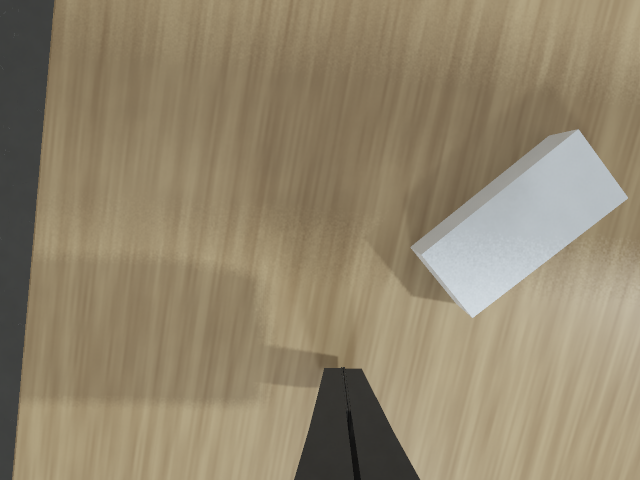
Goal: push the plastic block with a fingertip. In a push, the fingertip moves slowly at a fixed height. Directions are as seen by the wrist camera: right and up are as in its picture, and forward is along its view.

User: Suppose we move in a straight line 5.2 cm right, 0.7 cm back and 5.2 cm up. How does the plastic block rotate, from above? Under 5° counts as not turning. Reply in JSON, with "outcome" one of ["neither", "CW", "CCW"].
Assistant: {"outcome": "neither"}

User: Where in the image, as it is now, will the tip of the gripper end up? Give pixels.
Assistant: (484, 248)

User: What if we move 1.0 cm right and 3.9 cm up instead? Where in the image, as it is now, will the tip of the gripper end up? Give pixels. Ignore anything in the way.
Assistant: (369, 280)
